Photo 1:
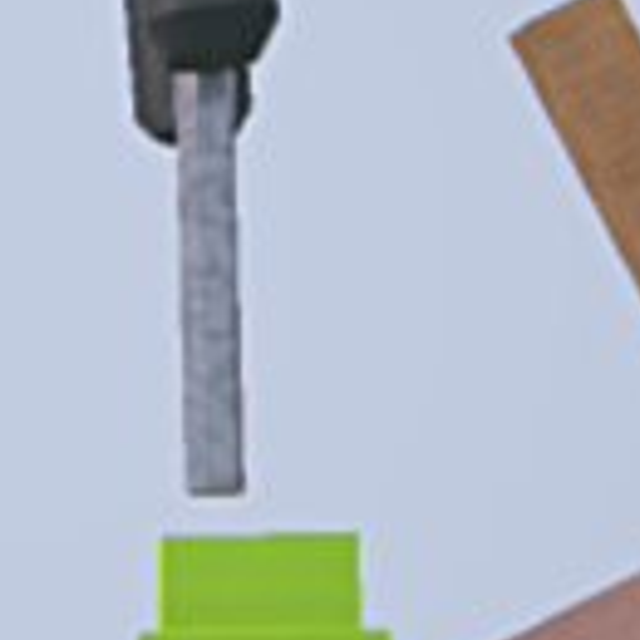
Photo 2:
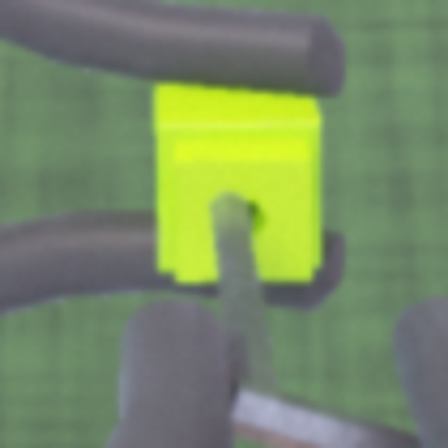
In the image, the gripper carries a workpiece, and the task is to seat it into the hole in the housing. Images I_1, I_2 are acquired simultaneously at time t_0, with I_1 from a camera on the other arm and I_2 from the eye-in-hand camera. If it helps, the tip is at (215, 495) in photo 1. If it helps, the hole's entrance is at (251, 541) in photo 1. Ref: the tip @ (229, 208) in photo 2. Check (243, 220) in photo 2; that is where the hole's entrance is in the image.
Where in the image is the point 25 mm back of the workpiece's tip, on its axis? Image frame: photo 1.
(205, 106)
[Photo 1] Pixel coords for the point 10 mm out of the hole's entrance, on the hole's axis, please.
(246, 382)
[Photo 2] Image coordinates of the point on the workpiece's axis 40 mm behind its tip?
(259, 424)
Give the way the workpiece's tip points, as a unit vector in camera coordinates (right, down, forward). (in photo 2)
[0.02, -0.22, 0.98]
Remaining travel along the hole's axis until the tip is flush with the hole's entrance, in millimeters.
2.7 mm
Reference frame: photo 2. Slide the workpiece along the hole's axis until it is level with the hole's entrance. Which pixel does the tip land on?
(227, 197)
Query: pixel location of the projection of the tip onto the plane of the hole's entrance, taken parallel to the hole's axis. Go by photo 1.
(216, 539)
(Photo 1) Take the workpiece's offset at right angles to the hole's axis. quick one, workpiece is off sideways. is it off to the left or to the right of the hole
to the left
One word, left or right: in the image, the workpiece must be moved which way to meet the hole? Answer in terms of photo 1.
right
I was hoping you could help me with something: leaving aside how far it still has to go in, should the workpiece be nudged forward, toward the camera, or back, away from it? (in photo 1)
back
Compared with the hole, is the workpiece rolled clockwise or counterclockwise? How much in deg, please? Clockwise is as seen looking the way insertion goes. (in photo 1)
Clockwise, 20 deg
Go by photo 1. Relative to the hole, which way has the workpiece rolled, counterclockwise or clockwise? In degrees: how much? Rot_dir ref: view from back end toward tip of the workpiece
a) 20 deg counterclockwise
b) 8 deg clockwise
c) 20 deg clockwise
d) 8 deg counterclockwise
c
